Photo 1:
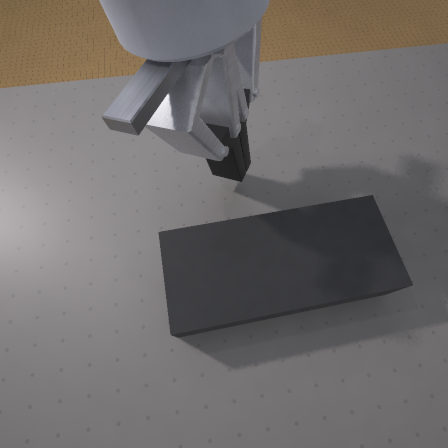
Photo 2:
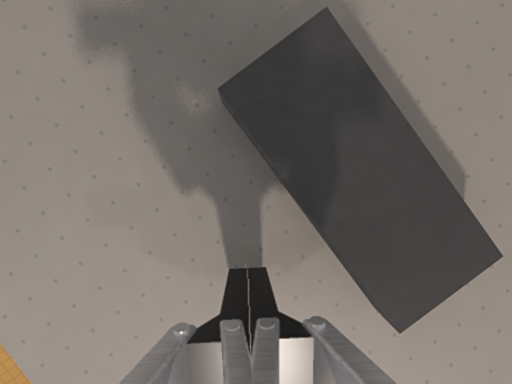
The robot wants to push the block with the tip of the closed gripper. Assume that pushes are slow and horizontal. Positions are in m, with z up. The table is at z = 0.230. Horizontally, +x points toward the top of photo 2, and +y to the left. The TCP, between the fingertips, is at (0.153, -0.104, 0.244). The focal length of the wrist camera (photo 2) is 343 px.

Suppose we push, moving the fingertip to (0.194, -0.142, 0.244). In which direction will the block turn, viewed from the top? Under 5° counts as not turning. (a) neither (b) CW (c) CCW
a

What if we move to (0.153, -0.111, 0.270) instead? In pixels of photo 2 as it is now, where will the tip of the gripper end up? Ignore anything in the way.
(268, 313)

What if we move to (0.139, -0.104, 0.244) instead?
(248, 322)
